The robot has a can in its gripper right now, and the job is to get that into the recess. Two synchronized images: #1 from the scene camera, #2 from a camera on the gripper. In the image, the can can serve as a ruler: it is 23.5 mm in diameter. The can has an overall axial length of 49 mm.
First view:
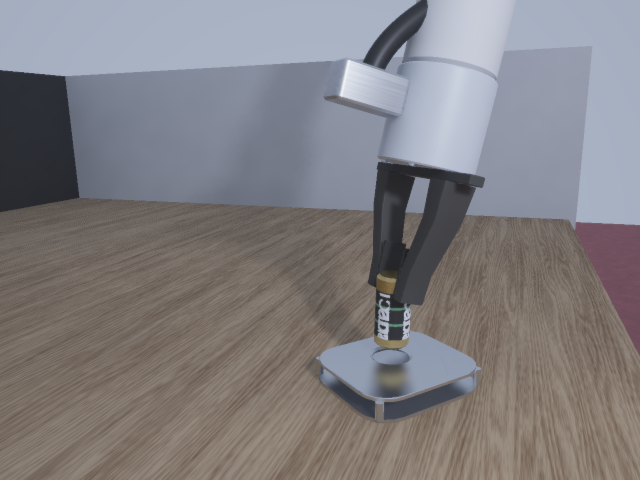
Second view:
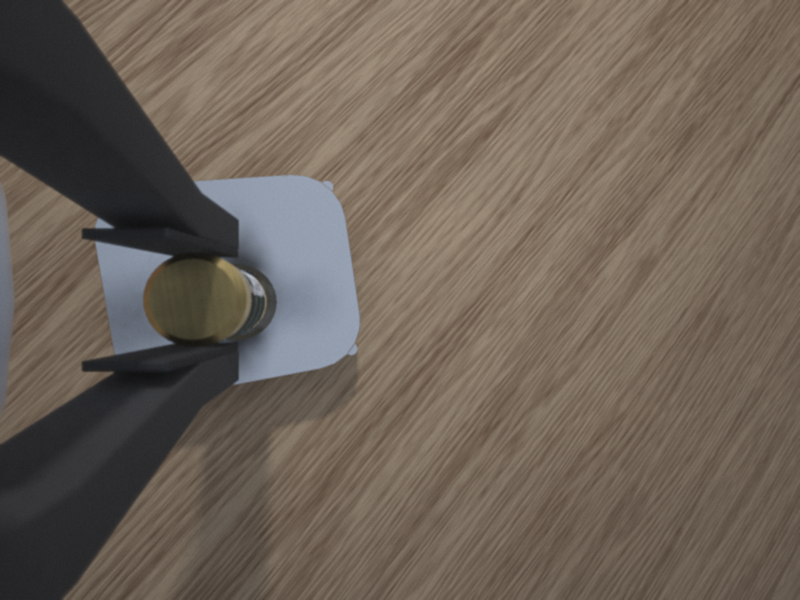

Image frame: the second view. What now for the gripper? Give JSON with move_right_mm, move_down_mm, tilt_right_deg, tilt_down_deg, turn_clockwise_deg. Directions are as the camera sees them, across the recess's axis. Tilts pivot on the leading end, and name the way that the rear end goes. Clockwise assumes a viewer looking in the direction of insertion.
{"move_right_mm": 0.0, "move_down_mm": 0.0, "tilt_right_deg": 2, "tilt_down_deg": 1, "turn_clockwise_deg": 0}
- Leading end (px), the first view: [391, 343]
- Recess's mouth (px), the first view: [390, 354]
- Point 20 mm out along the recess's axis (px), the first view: [391, 327]
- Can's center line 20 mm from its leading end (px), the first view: [392, 315]
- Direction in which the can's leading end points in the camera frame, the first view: [-0.02, 0.97, 0.23]
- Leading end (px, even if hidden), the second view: [233, 302]
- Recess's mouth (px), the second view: [236, 302]
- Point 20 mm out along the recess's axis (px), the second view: [227, 302]
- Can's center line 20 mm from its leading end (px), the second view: [221, 301]
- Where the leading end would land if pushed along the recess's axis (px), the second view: [237, 302]
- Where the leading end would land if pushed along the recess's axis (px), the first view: [390, 354]

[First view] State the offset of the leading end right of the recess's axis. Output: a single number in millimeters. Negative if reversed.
0
